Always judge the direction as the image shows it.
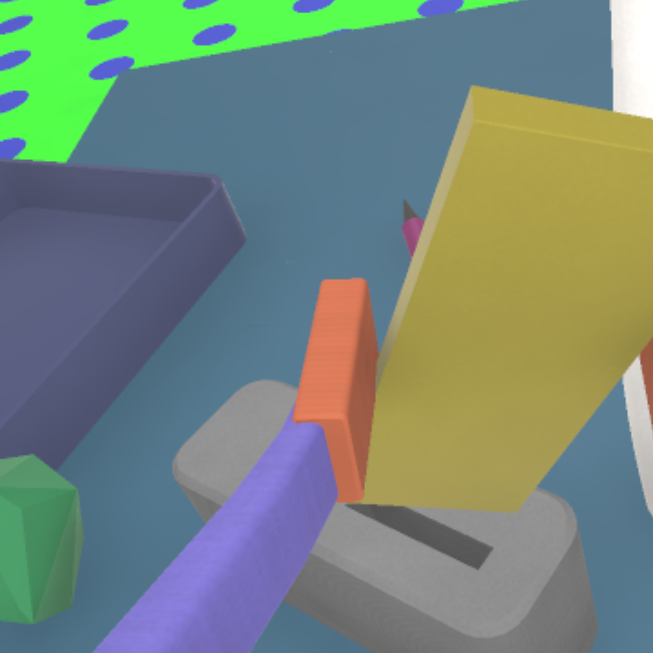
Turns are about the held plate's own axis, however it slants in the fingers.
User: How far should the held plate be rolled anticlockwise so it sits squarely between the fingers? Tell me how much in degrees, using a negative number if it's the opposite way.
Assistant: -2
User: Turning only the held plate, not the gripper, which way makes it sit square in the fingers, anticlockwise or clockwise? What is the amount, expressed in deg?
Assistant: clockwise, 2 degrees
